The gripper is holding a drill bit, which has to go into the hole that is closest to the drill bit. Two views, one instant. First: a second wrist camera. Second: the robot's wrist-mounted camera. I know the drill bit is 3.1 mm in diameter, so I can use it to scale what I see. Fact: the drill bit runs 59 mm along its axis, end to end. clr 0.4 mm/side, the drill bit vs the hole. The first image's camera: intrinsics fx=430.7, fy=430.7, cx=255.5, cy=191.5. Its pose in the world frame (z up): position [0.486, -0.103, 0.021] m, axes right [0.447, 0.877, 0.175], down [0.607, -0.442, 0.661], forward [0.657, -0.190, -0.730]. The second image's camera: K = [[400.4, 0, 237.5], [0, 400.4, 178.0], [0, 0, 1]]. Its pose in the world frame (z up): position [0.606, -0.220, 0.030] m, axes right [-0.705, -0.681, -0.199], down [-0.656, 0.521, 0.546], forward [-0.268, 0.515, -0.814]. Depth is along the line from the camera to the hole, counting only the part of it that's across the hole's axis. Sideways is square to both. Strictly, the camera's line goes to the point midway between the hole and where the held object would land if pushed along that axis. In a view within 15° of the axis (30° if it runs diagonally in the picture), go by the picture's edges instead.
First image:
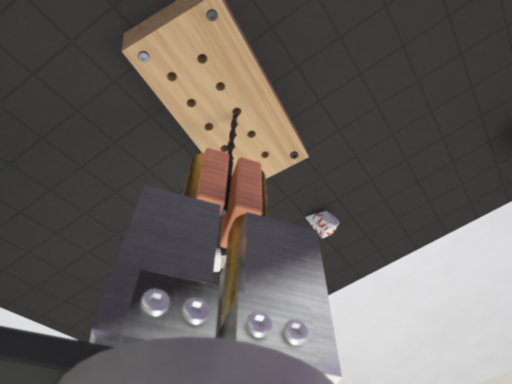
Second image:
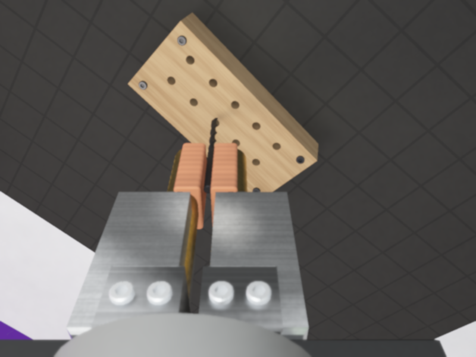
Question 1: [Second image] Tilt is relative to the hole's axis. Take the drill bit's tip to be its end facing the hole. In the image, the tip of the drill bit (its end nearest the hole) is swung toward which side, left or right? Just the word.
left

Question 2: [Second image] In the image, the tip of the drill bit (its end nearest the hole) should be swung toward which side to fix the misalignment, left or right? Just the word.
right

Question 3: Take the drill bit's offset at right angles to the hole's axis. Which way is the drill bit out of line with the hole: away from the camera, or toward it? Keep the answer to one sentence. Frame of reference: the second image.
It is out of line toward the camera.

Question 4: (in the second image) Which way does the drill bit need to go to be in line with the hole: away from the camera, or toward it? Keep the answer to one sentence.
It needs to go away from the camera.

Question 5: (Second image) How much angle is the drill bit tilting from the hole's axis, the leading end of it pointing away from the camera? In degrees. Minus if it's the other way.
+8

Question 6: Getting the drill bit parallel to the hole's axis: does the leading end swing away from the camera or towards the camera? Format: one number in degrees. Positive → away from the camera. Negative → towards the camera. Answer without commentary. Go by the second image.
-8
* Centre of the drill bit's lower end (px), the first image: [235, 115]
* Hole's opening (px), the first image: [236, 111]
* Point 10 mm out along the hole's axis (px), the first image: [240, 124]
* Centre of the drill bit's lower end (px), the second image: [214, 119]
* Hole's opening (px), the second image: [215, 123]
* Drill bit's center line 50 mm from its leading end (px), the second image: [209, 175]
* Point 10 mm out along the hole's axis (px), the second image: [209, 132]
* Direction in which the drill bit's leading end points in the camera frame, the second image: [-0.01, -0.52, 0.85]
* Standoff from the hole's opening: 0 mm
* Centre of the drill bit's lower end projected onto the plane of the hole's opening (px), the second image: [215, 119]
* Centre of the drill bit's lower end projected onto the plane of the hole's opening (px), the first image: [235, 115]

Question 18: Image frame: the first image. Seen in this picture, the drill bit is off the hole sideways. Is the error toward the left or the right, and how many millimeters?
Toward the left, 1 mm

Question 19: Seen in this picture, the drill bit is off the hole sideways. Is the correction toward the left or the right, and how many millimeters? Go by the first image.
Toward the right, 1 mm
